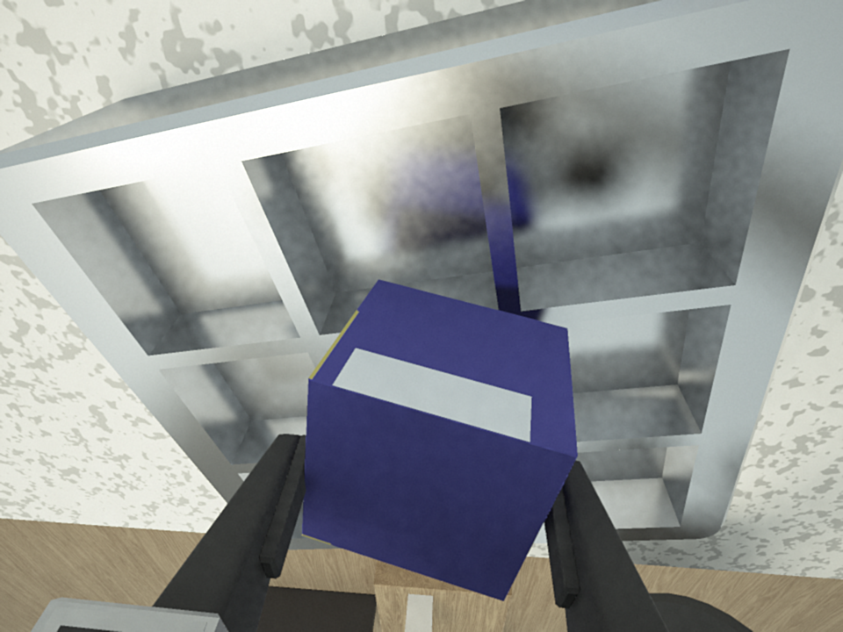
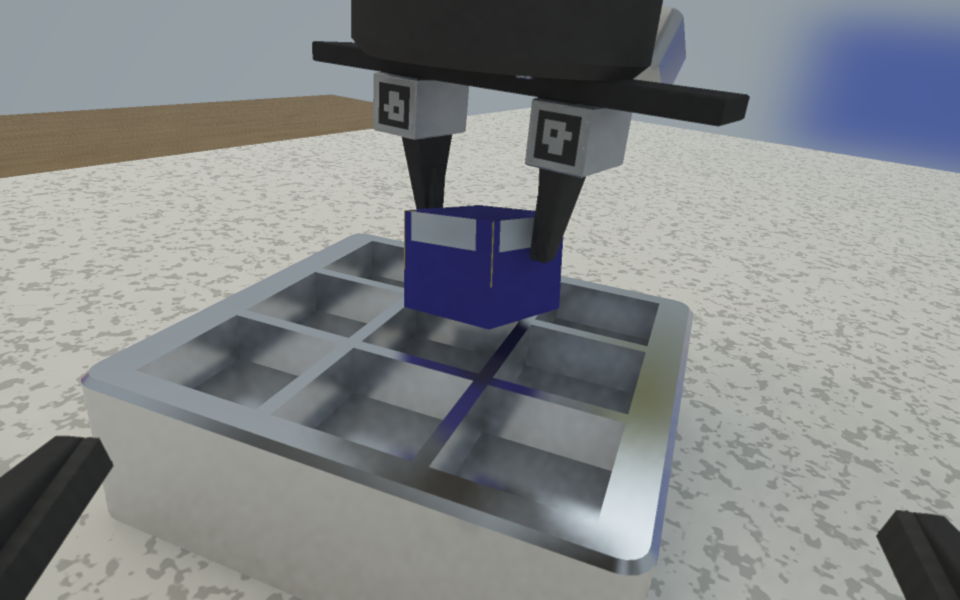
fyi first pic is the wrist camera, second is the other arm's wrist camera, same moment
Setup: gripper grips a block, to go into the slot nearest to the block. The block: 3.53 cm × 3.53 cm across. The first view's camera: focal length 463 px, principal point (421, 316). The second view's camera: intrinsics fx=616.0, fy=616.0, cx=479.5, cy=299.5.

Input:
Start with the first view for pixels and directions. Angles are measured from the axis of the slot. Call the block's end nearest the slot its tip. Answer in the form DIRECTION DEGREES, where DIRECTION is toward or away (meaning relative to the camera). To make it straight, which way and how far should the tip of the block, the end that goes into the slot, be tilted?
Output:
toward 7
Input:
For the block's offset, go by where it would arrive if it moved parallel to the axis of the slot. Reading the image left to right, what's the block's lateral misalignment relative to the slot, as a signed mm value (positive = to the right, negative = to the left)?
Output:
+4.7 mm
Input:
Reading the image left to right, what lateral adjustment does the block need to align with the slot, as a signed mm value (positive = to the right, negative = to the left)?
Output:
-4.7 mm
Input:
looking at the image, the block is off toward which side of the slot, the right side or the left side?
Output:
the right side
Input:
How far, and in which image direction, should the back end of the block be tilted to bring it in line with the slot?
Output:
9° to the right
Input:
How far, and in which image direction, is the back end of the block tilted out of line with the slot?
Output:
9° to the left
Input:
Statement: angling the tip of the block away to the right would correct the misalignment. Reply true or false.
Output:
false
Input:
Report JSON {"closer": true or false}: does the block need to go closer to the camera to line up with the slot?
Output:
{"closer": false}
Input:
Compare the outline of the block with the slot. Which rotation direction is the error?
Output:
Clockwise
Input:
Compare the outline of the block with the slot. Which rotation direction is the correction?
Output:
Counterclockwise
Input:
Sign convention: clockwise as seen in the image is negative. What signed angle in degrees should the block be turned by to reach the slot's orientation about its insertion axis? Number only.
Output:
21
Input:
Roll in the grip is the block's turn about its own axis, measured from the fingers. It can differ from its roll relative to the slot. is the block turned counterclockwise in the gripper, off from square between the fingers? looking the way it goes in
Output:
no
